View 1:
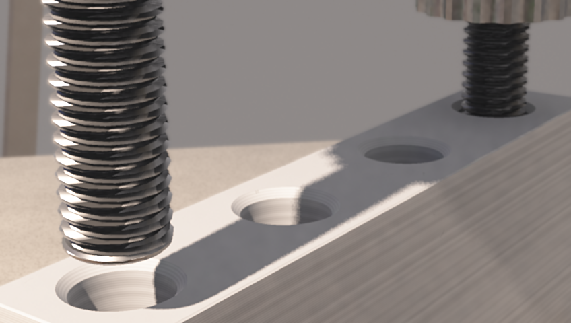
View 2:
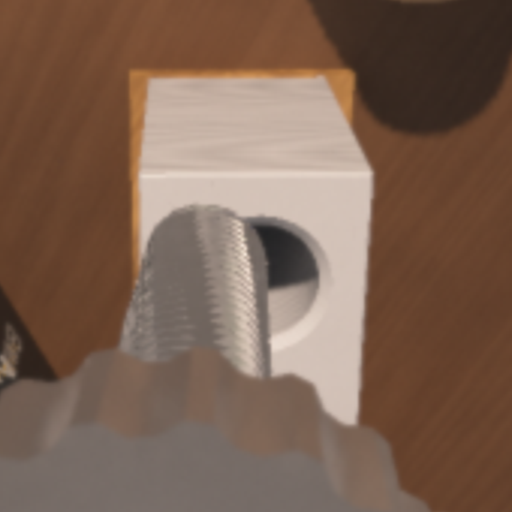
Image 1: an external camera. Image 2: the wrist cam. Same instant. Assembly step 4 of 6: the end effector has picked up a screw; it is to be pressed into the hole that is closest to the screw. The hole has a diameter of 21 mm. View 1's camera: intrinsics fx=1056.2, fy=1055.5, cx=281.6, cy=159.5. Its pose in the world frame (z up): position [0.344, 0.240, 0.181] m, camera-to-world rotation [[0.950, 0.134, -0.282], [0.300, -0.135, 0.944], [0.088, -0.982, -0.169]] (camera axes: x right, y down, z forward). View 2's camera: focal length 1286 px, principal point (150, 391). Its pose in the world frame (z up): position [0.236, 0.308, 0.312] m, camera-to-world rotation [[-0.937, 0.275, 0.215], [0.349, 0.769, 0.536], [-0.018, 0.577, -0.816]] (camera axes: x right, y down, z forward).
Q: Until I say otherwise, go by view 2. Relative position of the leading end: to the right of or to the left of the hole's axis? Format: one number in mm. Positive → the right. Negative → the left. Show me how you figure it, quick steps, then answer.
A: Leading end at (204, 262), hole at (259, 286)
Gap along the axis ≈ 13.7 mm
Pushed straight in, it lands at (203, 235)
Its miss has a component of 50.2 px to the left
Scale that way ≈ 5.89 px/mm
Offset = 50.2 / 5.89 = 8.5 mm
=> -8.5

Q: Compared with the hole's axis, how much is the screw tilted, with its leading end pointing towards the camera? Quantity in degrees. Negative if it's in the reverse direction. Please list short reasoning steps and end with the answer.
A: If it were straight, the screw would be seen about 19° from end-on
It's seen about 17° from end-on
Its rear end leans 19 - 17 = 2° nearer to the camera, so its leading end points further from the camera
=> -2

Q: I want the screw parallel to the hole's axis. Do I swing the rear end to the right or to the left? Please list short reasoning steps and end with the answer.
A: Leading end at (204, 262)
50 mm back along its center line: (191, 383)
If it were straight, that would be at (211, 397)
The difference has a component of 18.2 px to the left
At about 8.08 px/mm, that's 18.2 / 8.08 = 2.3 mm
Its rear end leans asin(2.3 / 50) = 3° that way, so its leading end points to the right
=> right

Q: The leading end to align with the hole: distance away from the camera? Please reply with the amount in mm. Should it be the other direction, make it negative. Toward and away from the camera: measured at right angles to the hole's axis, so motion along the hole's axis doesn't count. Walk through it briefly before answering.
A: View 2: leading end at (204, 262), hole at (259, 286)
View 1: leading end at (117, 242), hole at (121, 282)
Let g be the gap along the axis, d the offset away from view 2's camera, and s the offset to the right in view 2
s ≈ -8.5 mm
In view 2 it looks -5.1 mm out along the axis: 0.35 g + 0.93 d + 0.05 s = -5.1
In view 1 it looks 7.1 mm out along the axis: 0.91 g + 0.31 d + 0.26 s = 7.1
Solving: g = 13.7 mm, d = -10.2 mm
=> 10.2
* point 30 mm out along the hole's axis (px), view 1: (111, 132)
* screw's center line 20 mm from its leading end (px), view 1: (111, 135)
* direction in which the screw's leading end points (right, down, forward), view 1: [0.00, 0.93, 0.36]
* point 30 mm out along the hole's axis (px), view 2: (270, 356)
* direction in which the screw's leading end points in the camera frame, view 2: [0.07, -0.39, 0.92]
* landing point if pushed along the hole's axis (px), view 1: (122, 313)
